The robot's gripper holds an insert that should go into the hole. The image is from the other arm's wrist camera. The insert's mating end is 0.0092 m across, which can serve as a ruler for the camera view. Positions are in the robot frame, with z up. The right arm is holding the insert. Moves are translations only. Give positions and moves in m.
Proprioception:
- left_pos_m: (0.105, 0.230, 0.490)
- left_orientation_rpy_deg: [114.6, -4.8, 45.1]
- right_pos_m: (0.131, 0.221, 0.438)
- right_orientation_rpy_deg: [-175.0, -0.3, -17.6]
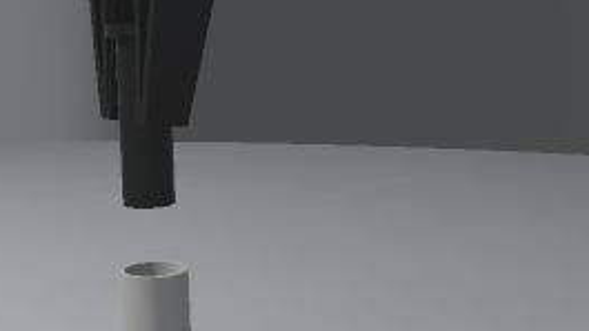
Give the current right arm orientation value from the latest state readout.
[-175.0, -0.3, -17.6]
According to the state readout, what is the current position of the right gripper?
(0.131, 0.221, 0.438)
